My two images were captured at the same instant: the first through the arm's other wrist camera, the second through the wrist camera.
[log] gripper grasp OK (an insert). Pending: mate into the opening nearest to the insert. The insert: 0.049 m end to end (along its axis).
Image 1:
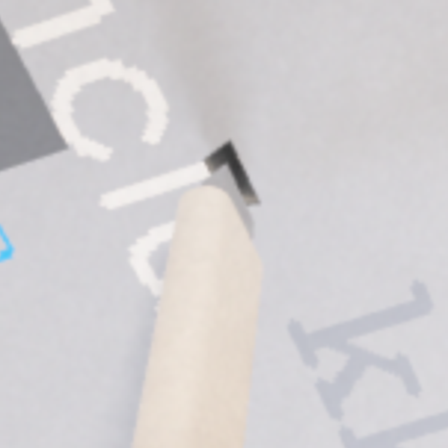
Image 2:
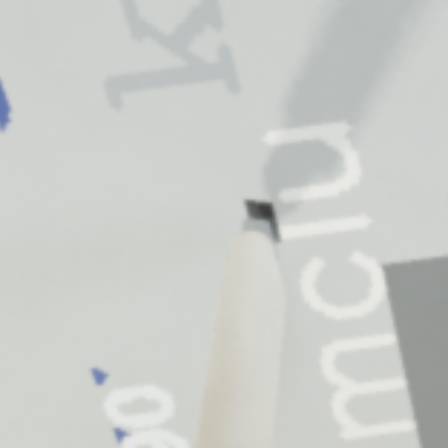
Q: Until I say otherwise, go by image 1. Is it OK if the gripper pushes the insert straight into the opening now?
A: Yes. It's lined up and straight, so guide it straight in.
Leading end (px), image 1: (227, 196)
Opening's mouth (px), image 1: (230, 177)
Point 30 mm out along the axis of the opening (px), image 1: (193, 435)
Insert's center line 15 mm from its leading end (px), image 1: (209, 317)
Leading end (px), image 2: (262, 239)
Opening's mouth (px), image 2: (264, 223)
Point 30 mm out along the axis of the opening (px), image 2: (234, 434)
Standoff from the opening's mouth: 2.7 mm
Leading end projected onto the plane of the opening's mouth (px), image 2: (264, 223)
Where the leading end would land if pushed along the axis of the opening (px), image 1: (230, 177)
